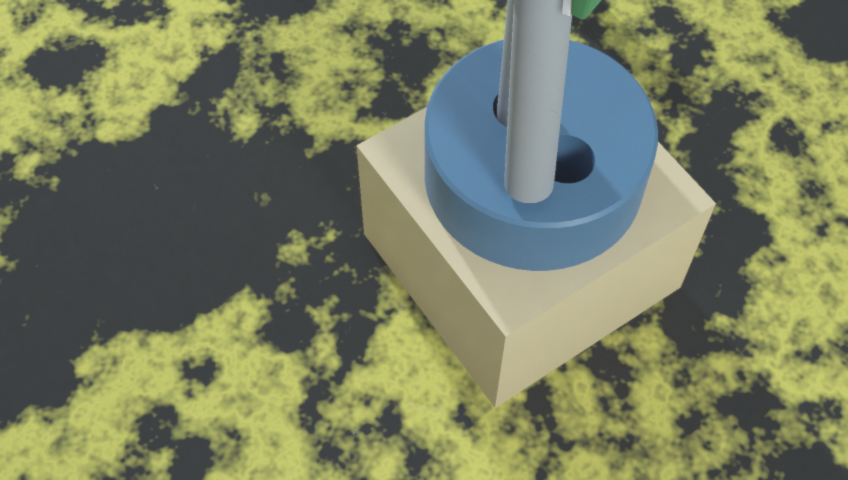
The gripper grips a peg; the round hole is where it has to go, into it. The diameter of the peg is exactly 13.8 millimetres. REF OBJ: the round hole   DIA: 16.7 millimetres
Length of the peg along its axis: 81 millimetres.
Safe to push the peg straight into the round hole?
No. Swing the peg's rear end 3° to the right and 6° nearer to the camera, pivoting on its tip. Move the peg 0.9 cm to the right and 1.2 cm further from the camera. Then push it straight in.

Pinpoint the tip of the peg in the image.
(528, 183)

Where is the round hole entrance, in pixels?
(566, 159)

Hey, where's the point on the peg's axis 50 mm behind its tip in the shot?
(539, 56)

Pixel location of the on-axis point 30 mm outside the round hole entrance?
(578, 96)

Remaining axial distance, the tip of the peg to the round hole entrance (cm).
0.2 cm

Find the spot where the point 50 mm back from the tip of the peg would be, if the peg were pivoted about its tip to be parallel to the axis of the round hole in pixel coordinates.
(545, 74)

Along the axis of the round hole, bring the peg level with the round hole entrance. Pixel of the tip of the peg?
(528, 188)

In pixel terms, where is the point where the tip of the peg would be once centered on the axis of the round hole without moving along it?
(567, 154)
